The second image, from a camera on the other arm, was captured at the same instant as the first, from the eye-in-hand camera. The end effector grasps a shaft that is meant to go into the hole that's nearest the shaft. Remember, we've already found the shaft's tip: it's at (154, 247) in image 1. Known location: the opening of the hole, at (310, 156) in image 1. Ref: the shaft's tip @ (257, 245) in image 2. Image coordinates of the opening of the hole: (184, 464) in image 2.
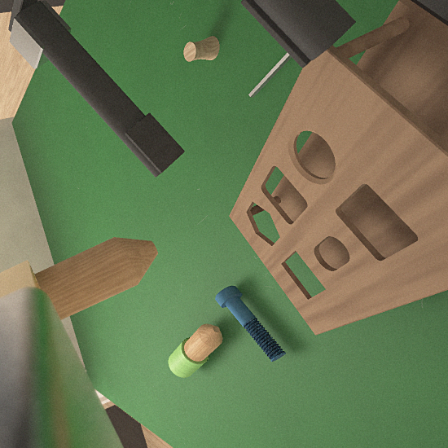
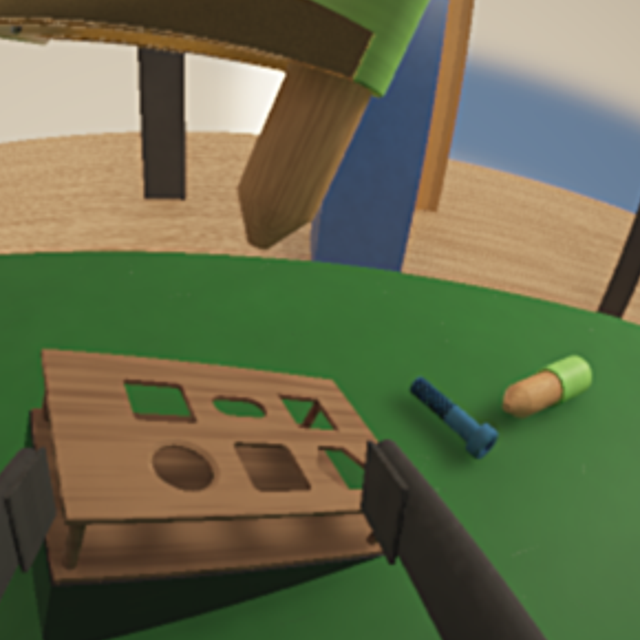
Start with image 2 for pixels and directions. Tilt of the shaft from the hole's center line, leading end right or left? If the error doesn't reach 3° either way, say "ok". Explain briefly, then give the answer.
Leading end at (257, 245)
50 mm back along its center line: (334, 69)
If it were straight, that would be at (334, 69)
The difference has a component of 0.0 px right
At about 4.32 px/mm, that's 0.0 / 4.32 = 0.0 mm
Its tail end leans asin(0.0 / 50) = 0° that way
Answer: ok
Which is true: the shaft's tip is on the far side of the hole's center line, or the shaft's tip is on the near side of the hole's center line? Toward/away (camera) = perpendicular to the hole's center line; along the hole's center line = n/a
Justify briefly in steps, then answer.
Image 2: leading end at (257, 245), hole at (184, 464)
Image 1: leading end at (154, 247), hole at (310, 156)
Let g be the gap along the axis, d the offset away from image 2's camera, and s the offset to the right in image 2
s ≈ -4.9 mm
In image 2 it looks 58.7 mm out along the axis: 0.77 g + 0.64 d + 0.01 s = 58.7
In image 1 it looks 6.5 mm across the axis (down is positive): 0.98 d - 0.2 s = 6.5
Solving: g = 71.6 mm, d = 5.6 mm
Answer: far side
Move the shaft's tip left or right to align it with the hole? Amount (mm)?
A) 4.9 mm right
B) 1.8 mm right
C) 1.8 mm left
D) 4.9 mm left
A
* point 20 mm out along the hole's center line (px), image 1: (264, 178)
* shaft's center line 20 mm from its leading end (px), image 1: (108, 268)
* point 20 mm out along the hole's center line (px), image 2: (204, 416)
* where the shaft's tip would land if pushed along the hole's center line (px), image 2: (174, 448)
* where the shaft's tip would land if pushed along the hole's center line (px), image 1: (324, 168)
